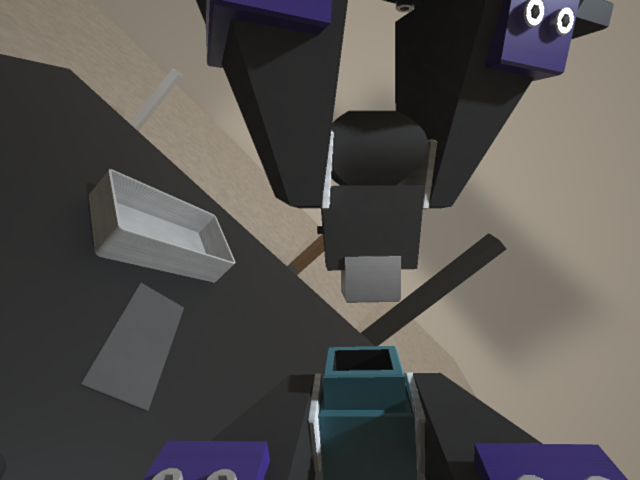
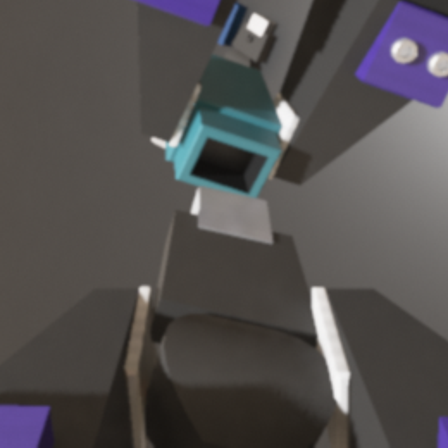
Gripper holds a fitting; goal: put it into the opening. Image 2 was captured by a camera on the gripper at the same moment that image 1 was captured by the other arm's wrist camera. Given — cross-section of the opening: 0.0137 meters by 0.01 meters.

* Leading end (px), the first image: (369, 297)
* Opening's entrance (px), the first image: (362, 359)
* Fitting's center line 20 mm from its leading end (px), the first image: (369, 211)
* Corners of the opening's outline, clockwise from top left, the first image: (334, 350), (388, 349), (393, 370), (332, 371)
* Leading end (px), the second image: (226, 210)
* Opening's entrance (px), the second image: (228, 166)
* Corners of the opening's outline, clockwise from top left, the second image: (207, 136), (268, 157), (248, 194), (188, 175)
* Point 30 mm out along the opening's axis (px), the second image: (251, 278)
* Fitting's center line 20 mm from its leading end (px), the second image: (231, 304)
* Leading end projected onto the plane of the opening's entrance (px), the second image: (217, 160)
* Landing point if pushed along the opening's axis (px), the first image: (372, 360)
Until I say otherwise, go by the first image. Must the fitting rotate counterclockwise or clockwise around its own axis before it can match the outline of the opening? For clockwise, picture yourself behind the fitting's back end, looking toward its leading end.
Clockwise
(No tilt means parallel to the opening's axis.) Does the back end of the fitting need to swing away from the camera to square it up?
No
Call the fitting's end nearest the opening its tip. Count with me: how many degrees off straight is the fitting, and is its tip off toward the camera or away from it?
4 degrees, toward the camera.
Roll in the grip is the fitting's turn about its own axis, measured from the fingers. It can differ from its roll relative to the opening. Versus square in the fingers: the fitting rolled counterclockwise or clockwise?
Clockwise
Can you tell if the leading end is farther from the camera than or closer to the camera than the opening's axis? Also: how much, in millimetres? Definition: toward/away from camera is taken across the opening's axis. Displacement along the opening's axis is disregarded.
0.4 mm closer
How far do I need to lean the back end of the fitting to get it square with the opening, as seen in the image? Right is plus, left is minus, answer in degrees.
-3°
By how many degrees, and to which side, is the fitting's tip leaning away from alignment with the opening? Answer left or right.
3 degrees, left
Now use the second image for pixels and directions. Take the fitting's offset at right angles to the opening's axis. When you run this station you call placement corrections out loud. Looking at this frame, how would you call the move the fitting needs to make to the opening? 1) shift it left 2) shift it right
2
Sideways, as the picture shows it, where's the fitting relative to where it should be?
Too far left
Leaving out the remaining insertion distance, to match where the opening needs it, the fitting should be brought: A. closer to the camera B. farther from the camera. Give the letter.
B
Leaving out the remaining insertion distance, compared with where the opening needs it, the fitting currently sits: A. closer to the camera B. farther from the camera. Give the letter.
A
